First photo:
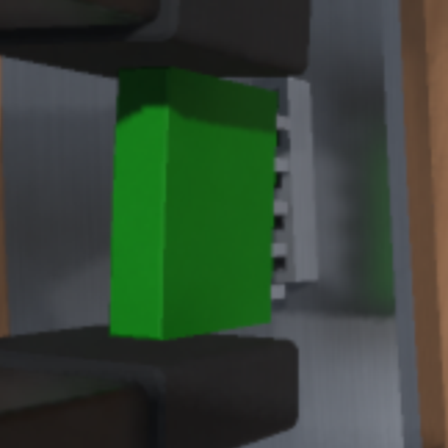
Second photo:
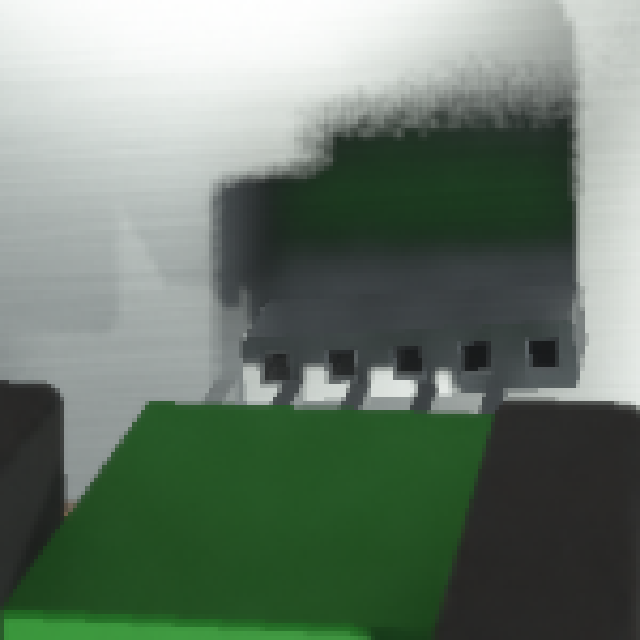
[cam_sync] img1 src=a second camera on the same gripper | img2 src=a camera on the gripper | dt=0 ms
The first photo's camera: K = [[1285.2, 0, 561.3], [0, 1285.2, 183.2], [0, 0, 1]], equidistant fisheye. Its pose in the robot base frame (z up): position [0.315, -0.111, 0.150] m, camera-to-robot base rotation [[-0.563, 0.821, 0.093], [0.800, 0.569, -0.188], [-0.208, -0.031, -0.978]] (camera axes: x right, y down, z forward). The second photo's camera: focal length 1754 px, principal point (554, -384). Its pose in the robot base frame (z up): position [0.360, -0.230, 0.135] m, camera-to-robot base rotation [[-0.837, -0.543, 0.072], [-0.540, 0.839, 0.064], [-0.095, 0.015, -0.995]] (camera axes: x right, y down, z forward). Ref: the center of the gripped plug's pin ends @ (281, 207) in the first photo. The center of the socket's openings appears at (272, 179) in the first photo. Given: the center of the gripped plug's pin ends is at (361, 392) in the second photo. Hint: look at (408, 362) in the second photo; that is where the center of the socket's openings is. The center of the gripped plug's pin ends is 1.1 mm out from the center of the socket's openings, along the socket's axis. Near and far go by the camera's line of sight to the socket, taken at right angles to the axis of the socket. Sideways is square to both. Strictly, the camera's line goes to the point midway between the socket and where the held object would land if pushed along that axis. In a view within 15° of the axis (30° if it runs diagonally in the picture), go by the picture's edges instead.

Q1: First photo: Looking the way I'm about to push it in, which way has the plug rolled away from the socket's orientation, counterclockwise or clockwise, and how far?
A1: Clockwise, 5°.
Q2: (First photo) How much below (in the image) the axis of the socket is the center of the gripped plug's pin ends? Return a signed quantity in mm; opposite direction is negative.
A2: 3.3
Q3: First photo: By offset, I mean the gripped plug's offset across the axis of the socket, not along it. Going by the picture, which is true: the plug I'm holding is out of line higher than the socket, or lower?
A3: lower
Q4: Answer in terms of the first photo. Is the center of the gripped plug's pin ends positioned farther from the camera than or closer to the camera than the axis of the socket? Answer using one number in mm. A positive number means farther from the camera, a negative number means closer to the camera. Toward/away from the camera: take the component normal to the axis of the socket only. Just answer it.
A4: -1.9
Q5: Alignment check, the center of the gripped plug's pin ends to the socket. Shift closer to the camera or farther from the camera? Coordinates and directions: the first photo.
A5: farther
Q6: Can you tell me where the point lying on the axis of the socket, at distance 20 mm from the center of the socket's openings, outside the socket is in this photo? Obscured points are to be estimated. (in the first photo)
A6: (196, 173)
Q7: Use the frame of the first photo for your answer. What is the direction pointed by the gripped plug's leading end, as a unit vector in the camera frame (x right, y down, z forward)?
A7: [0.21, 0.03, 0.98]
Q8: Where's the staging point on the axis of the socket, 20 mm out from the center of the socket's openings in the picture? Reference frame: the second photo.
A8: (351, 500)
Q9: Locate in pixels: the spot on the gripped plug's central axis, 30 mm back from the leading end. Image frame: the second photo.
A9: (253, 631)
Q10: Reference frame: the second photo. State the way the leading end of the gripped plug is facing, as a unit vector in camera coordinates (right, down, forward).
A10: [0.10, -0.01, 1.00]
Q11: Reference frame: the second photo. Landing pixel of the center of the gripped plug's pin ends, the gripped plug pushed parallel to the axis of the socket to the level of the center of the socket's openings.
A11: (364, 385)
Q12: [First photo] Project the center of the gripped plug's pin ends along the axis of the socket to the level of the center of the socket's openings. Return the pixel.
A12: (285, 207)
